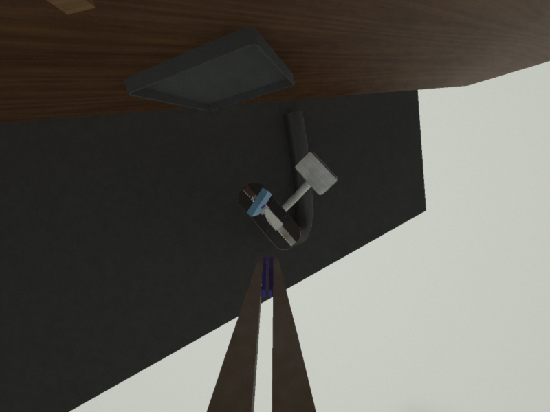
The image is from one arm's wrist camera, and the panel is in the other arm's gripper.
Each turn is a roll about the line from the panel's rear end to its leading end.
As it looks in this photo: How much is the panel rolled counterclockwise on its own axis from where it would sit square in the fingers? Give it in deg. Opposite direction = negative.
+16
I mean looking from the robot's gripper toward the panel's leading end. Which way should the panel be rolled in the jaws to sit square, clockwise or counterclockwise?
Counterclockwise
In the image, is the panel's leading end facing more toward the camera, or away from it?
Toward
